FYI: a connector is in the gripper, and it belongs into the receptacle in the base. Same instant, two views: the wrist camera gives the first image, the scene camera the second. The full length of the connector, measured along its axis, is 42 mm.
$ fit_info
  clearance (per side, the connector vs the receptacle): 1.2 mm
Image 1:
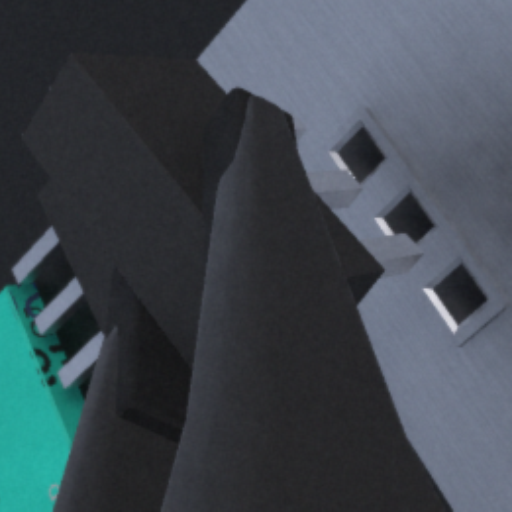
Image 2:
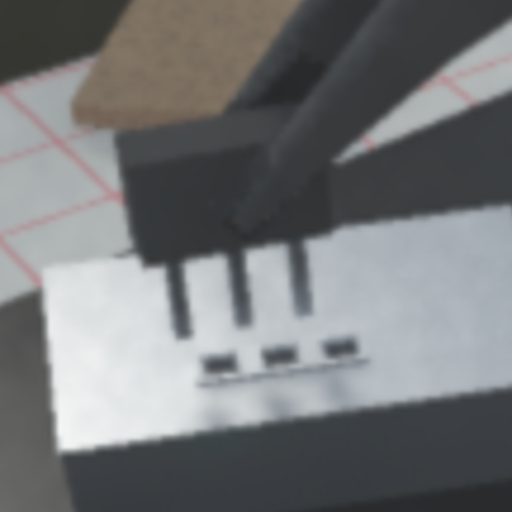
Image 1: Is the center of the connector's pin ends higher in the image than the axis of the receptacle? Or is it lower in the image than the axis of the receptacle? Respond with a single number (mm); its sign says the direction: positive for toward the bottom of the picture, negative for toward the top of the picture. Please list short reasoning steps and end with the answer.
Leading end at [347, 188], receptacle at [405, 222]
Gap along the axis ≈ 8.5 mm
Pushed straight in, it lands at [382, 187]
Its miss has a component of 36.6 px toward the top of the picture
Scale that way ≈ 7.27 px/mm
Offset = 36.6 / 7.27 = 5.0 mm
Final answer: -5.0
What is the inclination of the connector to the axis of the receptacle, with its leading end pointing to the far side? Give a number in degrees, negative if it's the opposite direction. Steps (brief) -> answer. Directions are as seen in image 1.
Leading end at [347, 188]
30 mm back along its center line: [203, 201]
If it were straight, that would be at [199, 194]
The difference has a component of 3.3 px to the near side
At about 6.46 px/mm, that's 3.3 / 6.46 = 0.5 mm
Its back end leans asin(0.5 / 30) = 1° that way, so its leading end points to the far side
Final answer: +1
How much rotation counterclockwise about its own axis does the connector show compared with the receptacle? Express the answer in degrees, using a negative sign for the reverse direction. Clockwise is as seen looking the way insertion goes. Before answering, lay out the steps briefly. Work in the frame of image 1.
Across its leading end, its midline runs from [285, 120] to [416, 263]
Matched to the receptacle, that would run from [292, 111] to [407, 272]
So it's rolled about 8° counterclockwise
Final answer: +8
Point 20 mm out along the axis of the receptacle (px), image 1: [320, 229]
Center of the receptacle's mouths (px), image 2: [280, 355]
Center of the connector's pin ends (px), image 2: [243, 323]
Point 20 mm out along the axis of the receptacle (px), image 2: [266, 269]
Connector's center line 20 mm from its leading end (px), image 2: [231, 234]
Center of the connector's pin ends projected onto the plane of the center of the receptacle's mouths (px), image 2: [249, 359]
